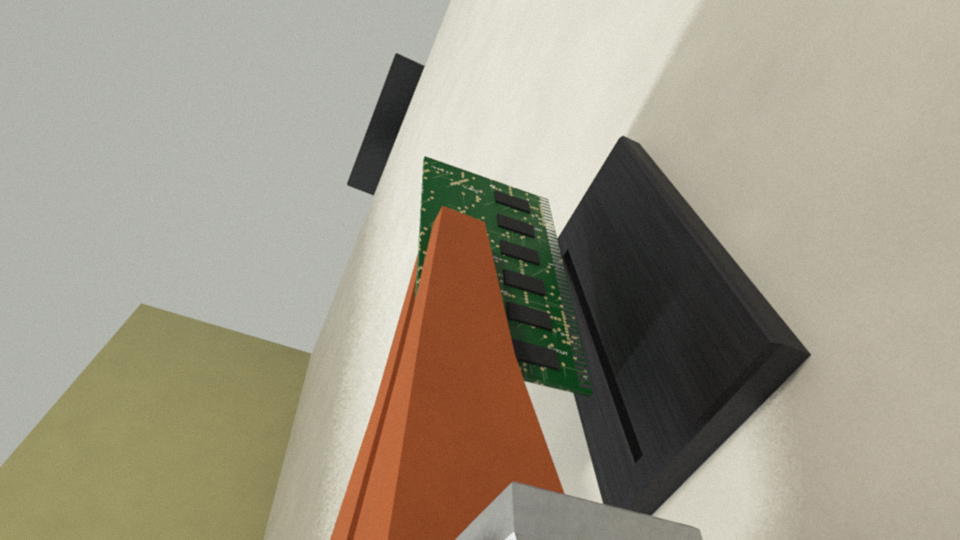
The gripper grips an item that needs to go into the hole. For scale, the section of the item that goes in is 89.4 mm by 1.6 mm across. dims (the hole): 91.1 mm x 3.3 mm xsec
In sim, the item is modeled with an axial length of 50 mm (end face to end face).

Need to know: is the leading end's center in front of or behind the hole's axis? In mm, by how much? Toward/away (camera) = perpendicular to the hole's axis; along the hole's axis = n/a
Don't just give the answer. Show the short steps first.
Leading end at (565, 280), hole at (592, 331)
Gap along the axis ≈ 4.9 mm
Pushed straight in, it lands at (579, 285)
Its miss has a component of 28.8 px away from the viewer
Scale that way ≈ 1.5 px/mm
Offset = 28.8 / 1.5 = 19.2 mm
=> Behind, 19.2 mm
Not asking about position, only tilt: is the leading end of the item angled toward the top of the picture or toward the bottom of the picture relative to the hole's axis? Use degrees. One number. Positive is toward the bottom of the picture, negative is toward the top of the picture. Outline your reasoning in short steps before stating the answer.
Leading end at (565, 280)
30 mm back along its center line: (480, 254)
If it were straight, that would be at (481, 248)
The difference has a component of 5.9 px toward the bottom of the picture
At about 3.26 px/mm, that's 5.9 / 3.26 = 1.8 mm
Its tail end leans asin(1.8 / 30) = 3° that way, so its leading end points toward the top of the picture
=> -3
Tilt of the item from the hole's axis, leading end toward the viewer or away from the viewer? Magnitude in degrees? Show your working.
Leading end at (565, 280)
30 mm back along its center line: (480, 254)
If it were straight, that would be at (481, 248)
The difference has a component of 0.5 px toward the viewer
At about 0.88 px/mm, that's 0.5 / 0.88 = 0.6 mm
Its tail end leans asin(0.6 / 30) = 1° that way, so its leading end points away from the viewer
=> Away, 1°
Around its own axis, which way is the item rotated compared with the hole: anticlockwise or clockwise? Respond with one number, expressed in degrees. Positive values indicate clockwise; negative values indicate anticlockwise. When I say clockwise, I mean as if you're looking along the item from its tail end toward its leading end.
8
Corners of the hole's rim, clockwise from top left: (567, 249), (640, 452), (632, 461), (562, 256)
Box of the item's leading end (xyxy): [547, 202, 592, 390]
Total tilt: 4°
